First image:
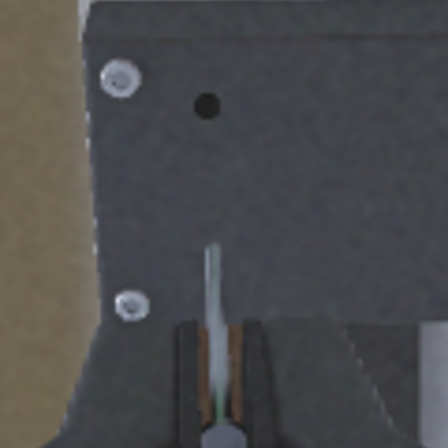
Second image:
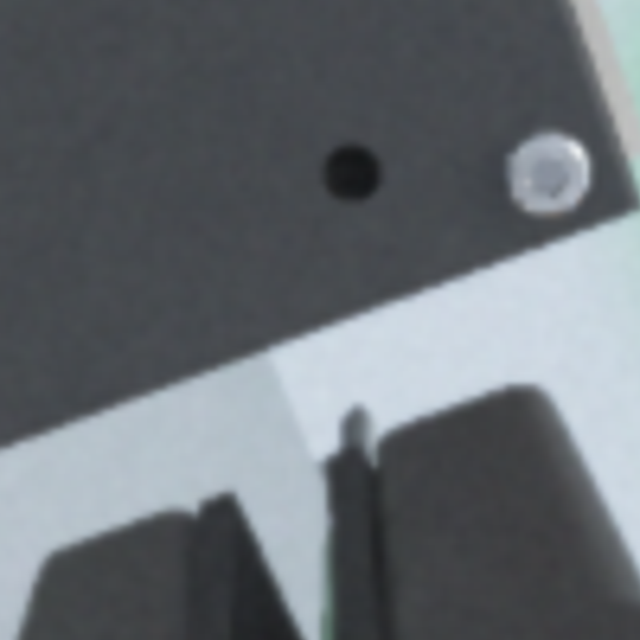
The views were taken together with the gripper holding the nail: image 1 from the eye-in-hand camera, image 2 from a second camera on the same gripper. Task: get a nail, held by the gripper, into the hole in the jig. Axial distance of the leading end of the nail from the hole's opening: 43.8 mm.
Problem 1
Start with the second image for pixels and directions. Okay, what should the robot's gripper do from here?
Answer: It's lined up and straight, so slide it straight in.
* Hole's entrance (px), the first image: [207, 106]
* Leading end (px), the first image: [213, 241]
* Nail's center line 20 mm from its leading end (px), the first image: [217, 333]
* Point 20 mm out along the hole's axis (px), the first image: [210, 160]
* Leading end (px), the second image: [357, 405]
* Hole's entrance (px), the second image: [352, 173]
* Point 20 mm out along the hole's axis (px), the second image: [352, 263]
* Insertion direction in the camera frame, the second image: [0.03, -0.43, 0.90]
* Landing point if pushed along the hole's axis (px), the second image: [356, 176]
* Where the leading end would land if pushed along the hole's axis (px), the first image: [206, 104]
